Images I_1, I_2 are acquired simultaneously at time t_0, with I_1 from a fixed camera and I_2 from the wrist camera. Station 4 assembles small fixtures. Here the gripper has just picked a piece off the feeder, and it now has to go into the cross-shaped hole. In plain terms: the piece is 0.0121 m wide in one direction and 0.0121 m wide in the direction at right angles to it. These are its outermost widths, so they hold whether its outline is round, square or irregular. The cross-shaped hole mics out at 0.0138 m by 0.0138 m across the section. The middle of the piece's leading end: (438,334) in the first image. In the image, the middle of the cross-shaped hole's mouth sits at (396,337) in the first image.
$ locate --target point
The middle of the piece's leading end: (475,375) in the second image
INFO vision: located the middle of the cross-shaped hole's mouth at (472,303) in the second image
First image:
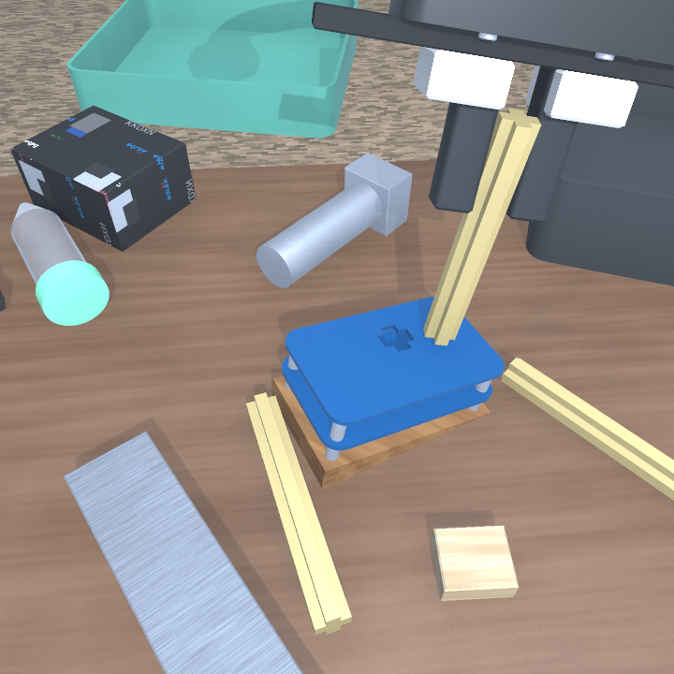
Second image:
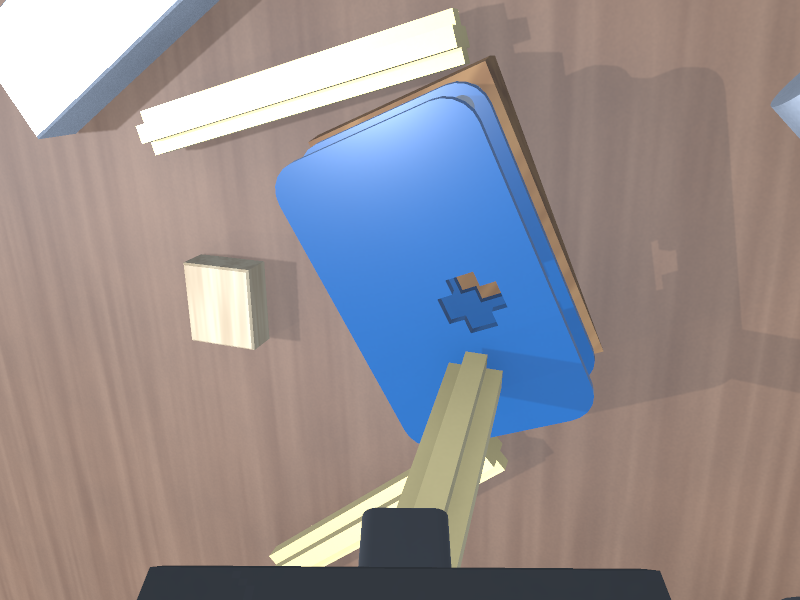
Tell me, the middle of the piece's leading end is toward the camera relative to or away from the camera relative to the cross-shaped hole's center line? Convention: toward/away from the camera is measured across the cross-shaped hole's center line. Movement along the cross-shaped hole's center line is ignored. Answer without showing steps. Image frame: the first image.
Away
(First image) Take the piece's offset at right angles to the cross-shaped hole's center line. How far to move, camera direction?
7 mm toward the camera.
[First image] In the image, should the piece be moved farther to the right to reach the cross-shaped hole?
No
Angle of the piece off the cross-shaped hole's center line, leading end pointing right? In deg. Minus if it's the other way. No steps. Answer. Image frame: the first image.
0
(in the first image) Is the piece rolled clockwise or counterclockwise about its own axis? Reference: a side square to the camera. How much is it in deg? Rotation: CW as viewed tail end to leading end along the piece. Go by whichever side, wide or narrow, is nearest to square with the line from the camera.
Counterclockwise, 21 deg
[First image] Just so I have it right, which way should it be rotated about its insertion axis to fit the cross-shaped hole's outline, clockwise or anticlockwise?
Anticlockwise
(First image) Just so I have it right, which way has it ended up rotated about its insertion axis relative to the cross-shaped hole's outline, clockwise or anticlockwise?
Clockwise
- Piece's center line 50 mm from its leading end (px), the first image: (478,230)
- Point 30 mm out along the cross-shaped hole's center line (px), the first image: (414,278)
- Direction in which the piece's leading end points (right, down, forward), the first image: [-0.16, 0.72, 0.68]
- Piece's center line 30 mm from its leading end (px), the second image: (448,467)
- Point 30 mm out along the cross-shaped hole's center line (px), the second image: (443,384)
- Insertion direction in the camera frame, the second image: [0.25, -0.47, 0.85]
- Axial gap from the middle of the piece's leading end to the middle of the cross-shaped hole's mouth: 2 mm
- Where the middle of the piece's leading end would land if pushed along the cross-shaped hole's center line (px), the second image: (476,369)
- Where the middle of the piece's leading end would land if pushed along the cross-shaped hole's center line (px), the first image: (437,338)
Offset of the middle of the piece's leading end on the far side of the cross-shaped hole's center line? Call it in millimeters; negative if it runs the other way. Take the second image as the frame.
+16
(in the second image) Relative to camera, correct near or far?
Near
